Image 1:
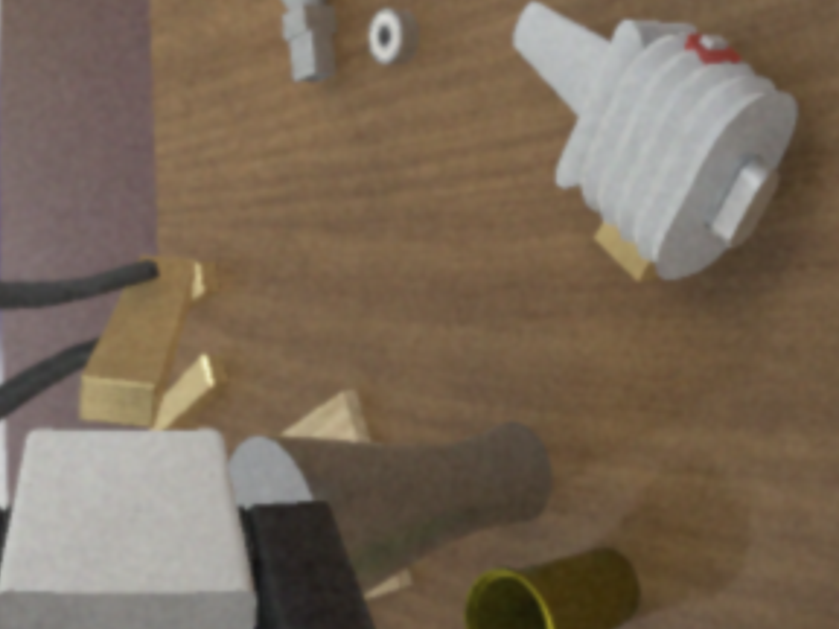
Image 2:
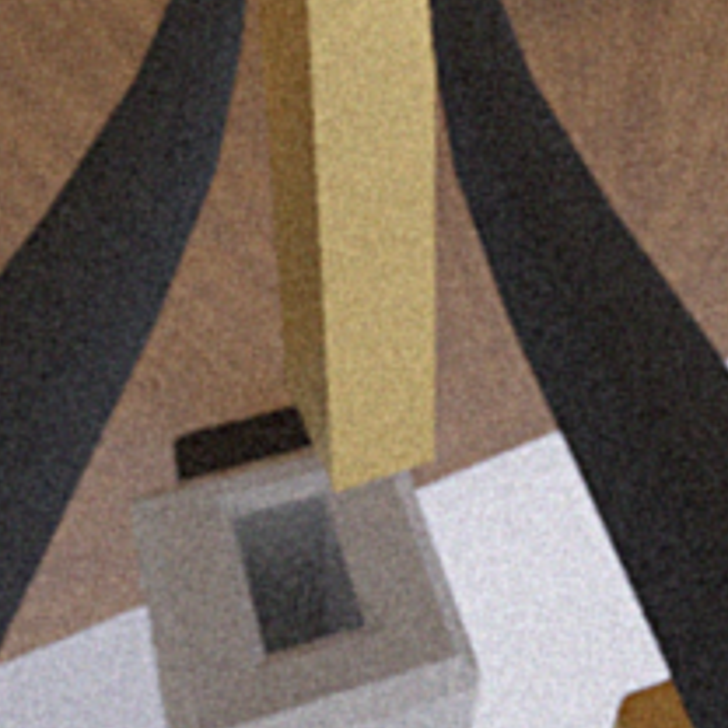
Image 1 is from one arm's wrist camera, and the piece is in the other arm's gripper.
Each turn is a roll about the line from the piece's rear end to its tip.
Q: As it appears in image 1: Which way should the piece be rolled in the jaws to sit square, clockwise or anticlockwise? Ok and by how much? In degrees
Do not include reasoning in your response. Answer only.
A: 20 degrees anticlockwise

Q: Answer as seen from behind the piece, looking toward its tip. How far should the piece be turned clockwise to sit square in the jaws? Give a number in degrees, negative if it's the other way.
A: 20

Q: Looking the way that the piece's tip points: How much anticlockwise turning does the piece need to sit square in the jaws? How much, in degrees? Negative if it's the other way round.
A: -20
